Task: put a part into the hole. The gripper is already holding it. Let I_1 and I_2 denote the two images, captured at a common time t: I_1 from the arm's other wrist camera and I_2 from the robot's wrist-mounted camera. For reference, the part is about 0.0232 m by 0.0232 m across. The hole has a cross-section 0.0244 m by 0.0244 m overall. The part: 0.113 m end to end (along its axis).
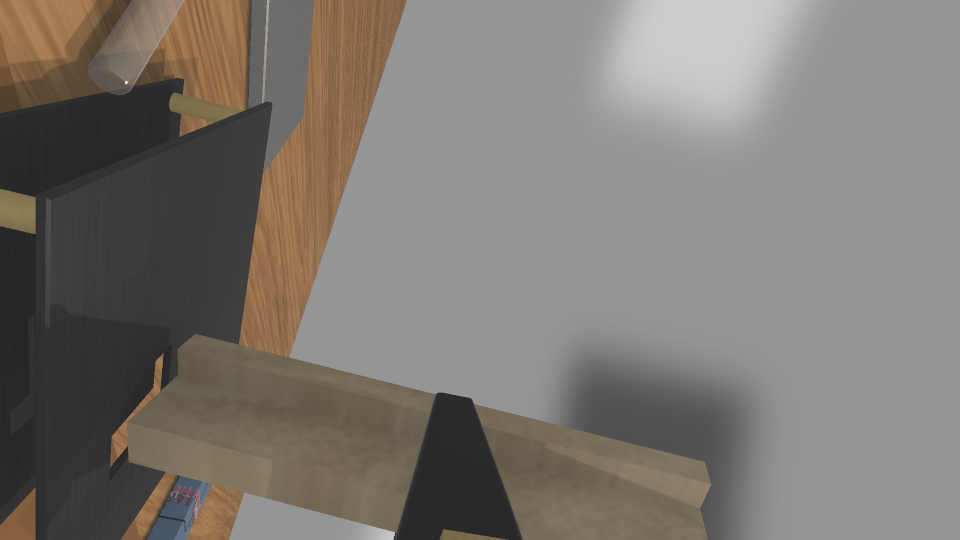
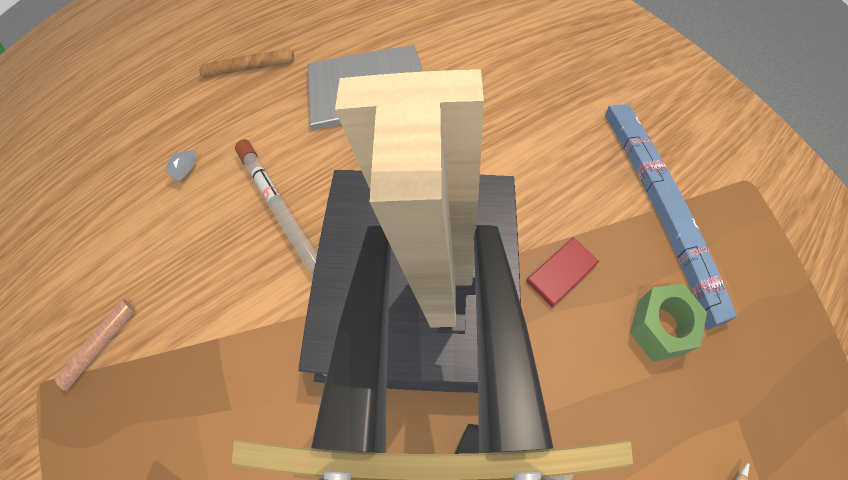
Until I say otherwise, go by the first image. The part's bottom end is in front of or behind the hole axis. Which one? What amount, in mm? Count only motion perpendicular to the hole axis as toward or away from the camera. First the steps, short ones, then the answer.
The first image: tip at (164, 407), hole at (141, 420)
The second image: tip at (442, 298), hole at (452, 304)
Let g be the gap along the axis, d the offset away from the first image's camera, and s the offset downward in the first image
s ≈ -3.6 mm
In the first image it looks 3.2 mm out along the axis: 0.95 g + 0.31 d = 3.2
In the second image it looks 2.0 mm out along the axis: 0.34 g + 0.77 d - 0.54 s = 2.0
Solving: g = 3.9 mm, d = -1.7 mm
So: 1.7 mm in front
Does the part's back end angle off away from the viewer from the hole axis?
No
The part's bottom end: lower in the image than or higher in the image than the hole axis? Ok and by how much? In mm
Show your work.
Tip at (164, 407), hole at (141, 420)
Gap along the axis ≈ 3.8 mm
Pushed straight in, it lands at (145, 403)
Its miss has a component of 18.2 px toward the top of the picture
Scale that way ≈ 5.08 px/mm
Offset = 18.2 / 5.08 = 3.6 mm
So: 3.6 mm higher
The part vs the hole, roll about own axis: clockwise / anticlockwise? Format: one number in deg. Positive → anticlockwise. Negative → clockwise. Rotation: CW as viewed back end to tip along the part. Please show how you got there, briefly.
Across its tip, its midline runs from (163, 361) to (164, 449)
Matched to the hole, that would run from (165, 359) to (163, 451)
So it's rolled about 3° anticlockwise
So: 3
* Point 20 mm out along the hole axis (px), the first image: (237, 440)
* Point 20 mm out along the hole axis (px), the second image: (454, 285)
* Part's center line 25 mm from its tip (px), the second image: (439, 282)
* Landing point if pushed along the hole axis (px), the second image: (442, 301)
